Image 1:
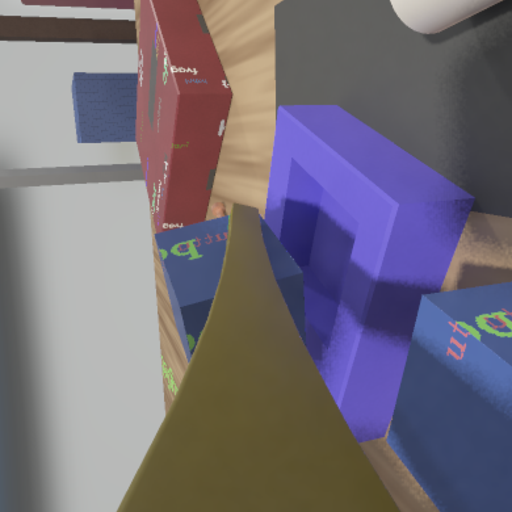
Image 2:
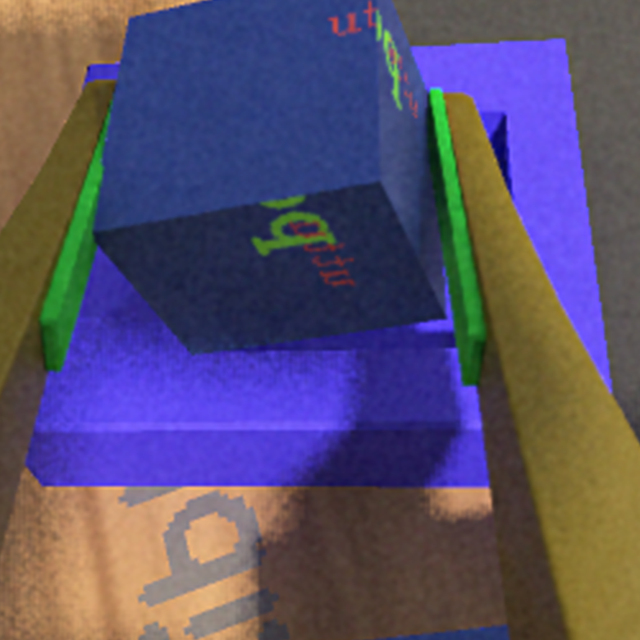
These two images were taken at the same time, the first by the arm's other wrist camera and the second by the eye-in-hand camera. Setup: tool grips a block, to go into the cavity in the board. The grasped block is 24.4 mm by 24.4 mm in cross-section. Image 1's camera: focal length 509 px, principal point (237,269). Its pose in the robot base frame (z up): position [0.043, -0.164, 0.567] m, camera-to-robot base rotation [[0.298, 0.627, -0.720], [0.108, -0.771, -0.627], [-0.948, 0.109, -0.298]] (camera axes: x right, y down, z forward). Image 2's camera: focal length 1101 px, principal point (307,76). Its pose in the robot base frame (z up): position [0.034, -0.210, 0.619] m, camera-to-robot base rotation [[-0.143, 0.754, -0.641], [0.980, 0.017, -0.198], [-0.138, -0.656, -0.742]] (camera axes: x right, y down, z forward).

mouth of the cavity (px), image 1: (309,250)
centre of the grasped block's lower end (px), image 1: (280,288)
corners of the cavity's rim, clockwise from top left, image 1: (291,156), (359,223), (327,350), (275,269)
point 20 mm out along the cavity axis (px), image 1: (216,260)
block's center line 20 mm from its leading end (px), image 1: (184,316)
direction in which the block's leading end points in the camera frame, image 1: [0.95, -0.26, 0.18]
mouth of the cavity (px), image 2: (374,223)
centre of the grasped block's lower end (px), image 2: (318,225)
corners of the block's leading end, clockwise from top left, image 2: (214,149), (434,107), (447,319), (192,355)
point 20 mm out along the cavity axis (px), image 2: (354,103)
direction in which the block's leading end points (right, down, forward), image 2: [0.32, 0.64, 0.70]
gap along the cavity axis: 8 mm
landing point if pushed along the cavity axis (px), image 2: (328,268)
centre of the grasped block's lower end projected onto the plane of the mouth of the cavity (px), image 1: (316,283)
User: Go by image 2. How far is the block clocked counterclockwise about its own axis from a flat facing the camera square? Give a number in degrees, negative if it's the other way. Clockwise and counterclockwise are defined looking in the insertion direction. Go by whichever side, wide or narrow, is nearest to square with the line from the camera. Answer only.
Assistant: -25.9
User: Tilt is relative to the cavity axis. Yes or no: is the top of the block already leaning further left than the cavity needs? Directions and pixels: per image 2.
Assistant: yes
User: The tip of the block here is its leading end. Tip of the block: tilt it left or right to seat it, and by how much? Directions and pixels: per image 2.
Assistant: Left by 10.7°
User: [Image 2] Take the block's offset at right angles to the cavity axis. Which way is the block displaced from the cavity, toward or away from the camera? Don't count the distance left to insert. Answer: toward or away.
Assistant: toward
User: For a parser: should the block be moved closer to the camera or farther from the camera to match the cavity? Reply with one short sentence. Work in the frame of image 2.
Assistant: It should be moved farther from the camera.
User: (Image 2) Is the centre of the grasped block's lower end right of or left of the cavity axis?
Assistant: left
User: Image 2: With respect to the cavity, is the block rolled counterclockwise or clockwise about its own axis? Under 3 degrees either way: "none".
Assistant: none
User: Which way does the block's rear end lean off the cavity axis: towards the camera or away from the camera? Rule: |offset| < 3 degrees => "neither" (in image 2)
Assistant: neither
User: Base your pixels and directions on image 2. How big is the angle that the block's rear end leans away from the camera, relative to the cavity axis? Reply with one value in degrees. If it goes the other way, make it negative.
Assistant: 2.4
